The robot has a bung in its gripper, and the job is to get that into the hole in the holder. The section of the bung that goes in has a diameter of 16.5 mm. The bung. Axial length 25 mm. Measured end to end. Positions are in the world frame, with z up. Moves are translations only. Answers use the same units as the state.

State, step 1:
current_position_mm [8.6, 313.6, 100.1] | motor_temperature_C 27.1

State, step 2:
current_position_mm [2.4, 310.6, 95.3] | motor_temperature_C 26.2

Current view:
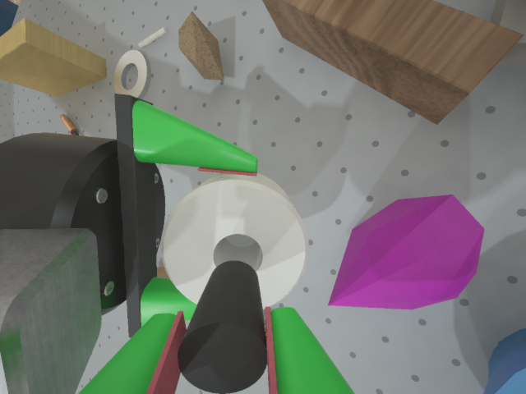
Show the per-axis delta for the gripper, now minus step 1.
[-6.2, -3.0, -4.8]

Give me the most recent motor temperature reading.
26.2 C

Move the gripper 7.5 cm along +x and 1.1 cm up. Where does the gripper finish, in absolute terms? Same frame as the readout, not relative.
[77.4, 310.6, 106.3]
